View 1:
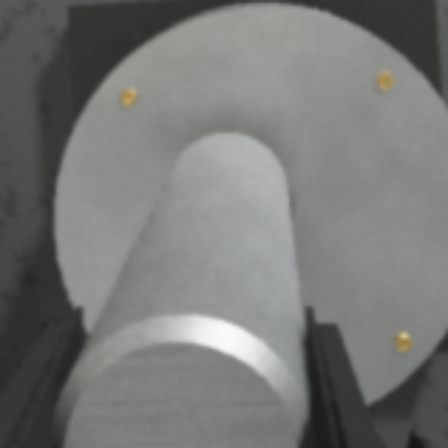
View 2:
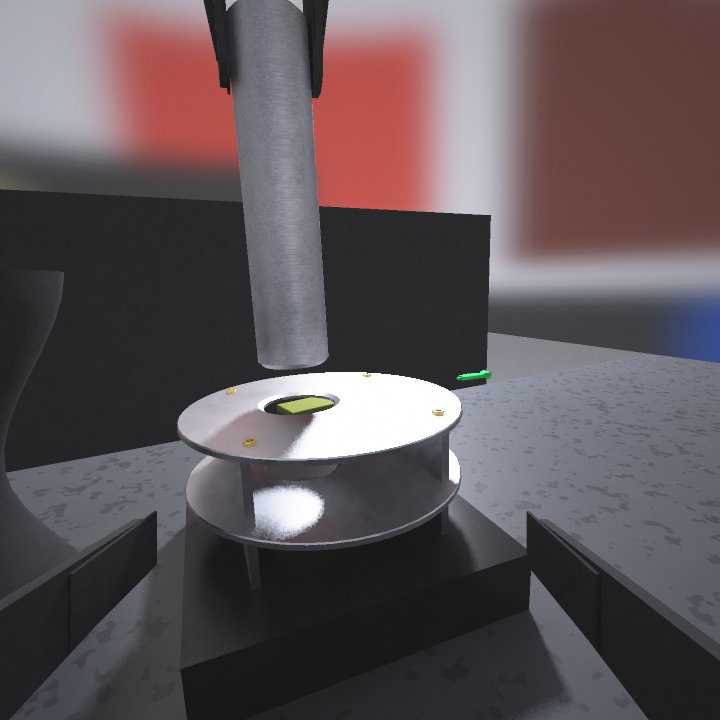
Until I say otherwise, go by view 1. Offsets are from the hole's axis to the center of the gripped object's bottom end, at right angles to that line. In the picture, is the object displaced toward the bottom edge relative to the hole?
No
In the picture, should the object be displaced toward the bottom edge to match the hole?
Yes
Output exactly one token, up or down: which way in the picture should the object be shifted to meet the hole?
down
